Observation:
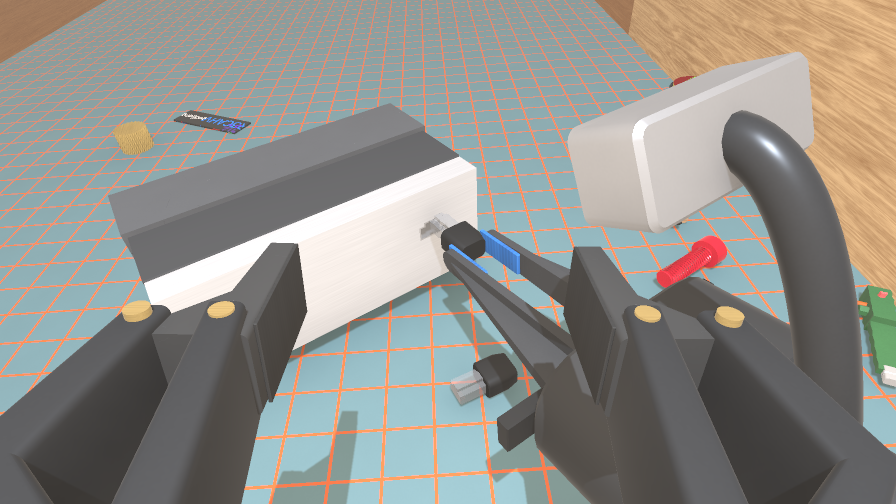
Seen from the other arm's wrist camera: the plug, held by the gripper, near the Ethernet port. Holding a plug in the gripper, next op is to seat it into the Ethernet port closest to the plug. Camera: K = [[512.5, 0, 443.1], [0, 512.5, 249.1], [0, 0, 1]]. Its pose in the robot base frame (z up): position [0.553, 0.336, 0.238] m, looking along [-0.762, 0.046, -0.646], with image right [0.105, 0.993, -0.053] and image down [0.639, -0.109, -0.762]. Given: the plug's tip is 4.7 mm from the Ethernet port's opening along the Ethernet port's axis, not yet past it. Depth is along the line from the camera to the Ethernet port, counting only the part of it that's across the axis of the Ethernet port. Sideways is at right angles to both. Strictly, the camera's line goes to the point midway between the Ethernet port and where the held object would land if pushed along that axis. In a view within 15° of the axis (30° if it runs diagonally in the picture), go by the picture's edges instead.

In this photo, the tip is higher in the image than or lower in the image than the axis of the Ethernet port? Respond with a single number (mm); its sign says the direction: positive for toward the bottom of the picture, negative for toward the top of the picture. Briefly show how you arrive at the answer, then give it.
Tip at [438, 221], Ethernet port at [430, 230]
Gap along the axis ≈ 4.7 mm
Pushed straight in, it lands at [433, 217]
Its miss has a component of 11.9 px toward the top of the picture
Scale that way ≈ 1.77 px/mm
Offset = 11.9 / 1.77 = 6.7 mm
=> -6.7

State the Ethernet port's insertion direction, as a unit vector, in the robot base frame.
[-0.88, -0.47, 0.00]

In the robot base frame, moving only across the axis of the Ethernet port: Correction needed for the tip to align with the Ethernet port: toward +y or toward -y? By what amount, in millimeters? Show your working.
Move toward the bottom of the picture ≈ 6.7 mm, along [0.40, -0.73, -0.55]
Move away from the viewer ≈ 4.3 mm, along [-0.26, 0.49, -0.83]
y: 6.7 × -0.73 + 4.3 × 0.49 = -2.8 mm
=> 2.8 mm -y

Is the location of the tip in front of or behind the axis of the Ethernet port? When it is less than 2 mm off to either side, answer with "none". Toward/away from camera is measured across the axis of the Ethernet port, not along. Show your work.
Tip at [438, 221], Ethernet port at [430, 230]
Gap along the axis ≈ 4.7 mm
Pushed straight in, it lands at [433, 217]
Its miss has a component of 5.2 px toward the viewer
Scale that way ≈ 1.21 px/mm
Offset = 5.2 / 1.21 = 4.3 mm
=> in front

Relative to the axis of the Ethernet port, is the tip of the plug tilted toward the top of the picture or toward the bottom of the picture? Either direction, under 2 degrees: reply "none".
none

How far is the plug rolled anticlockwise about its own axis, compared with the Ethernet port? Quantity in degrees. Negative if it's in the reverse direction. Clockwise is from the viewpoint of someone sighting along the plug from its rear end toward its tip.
0

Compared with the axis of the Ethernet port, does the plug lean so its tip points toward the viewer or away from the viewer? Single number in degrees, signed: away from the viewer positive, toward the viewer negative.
0

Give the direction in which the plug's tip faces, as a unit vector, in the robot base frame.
[-0.88, -0.47, 0.00]
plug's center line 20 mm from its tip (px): [459, 239]
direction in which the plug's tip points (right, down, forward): [-0.56, -0.51, 0.65]
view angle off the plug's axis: 47 degrees
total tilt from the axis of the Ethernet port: 0 degrees
